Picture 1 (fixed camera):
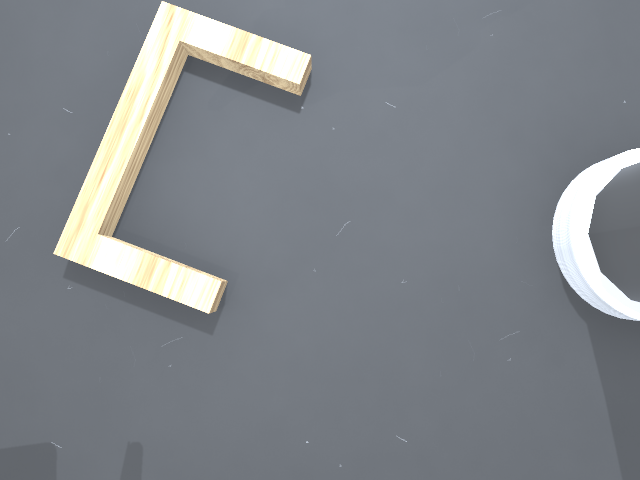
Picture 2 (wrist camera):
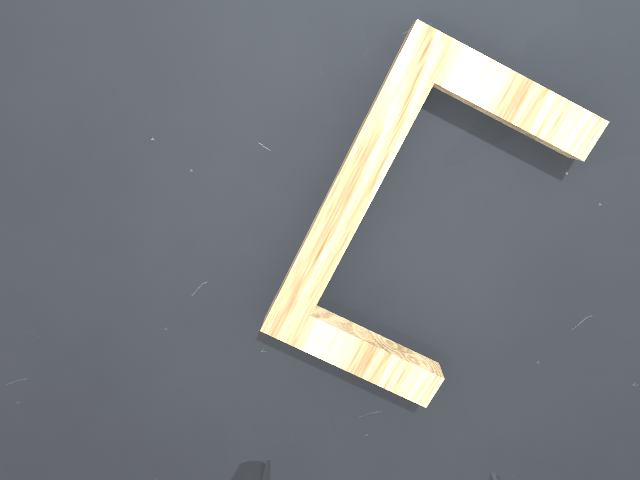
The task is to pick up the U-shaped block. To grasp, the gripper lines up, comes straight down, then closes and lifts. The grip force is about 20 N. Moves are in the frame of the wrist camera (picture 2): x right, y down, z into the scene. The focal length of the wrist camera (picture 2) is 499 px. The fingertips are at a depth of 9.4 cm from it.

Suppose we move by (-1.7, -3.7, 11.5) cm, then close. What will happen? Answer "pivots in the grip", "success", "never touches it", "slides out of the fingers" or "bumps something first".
never touches it
